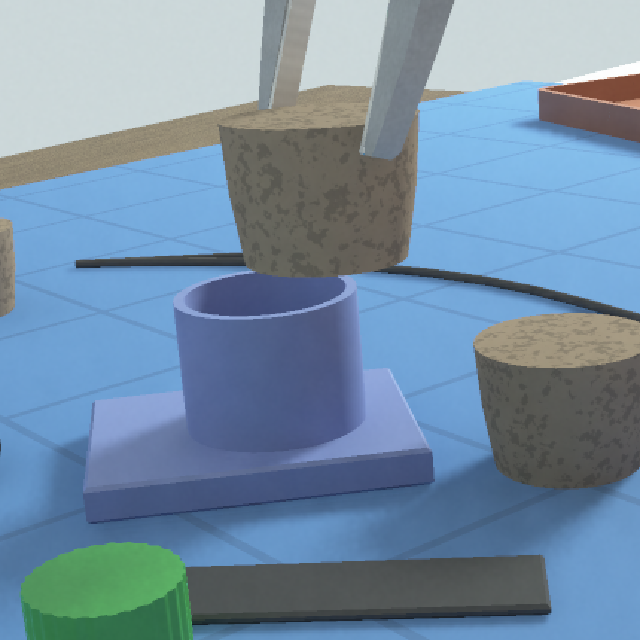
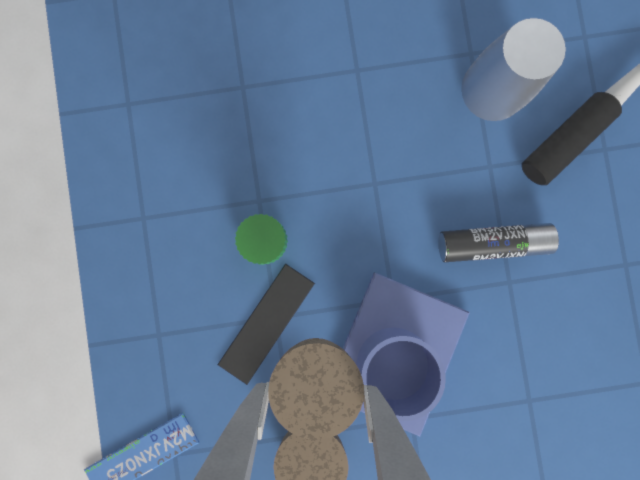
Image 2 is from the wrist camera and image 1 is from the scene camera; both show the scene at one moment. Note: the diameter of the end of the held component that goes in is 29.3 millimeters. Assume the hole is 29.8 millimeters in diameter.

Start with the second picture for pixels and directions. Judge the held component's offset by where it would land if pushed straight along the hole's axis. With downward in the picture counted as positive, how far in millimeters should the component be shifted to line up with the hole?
+5.4 mm
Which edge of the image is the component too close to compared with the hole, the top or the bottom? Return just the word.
top
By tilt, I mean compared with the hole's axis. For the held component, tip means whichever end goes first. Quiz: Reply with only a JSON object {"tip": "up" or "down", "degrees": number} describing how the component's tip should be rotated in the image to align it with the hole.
{"tip": "down", "degrees": 2}
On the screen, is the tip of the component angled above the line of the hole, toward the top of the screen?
Yes
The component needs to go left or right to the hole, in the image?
Right
